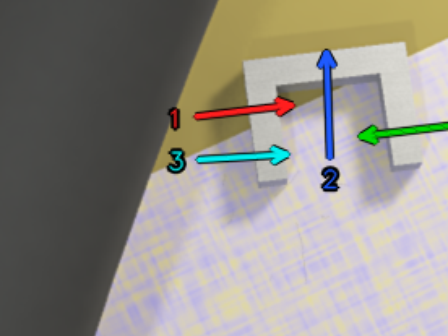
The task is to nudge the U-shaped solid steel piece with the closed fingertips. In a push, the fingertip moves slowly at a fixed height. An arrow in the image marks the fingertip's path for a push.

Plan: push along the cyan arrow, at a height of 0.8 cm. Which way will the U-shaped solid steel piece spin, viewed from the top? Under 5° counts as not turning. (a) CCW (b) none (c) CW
a

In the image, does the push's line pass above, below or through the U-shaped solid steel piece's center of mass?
Below it

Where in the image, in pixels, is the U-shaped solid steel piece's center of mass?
(329, 101)

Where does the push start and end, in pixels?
From (198, 159) to (286, 154)
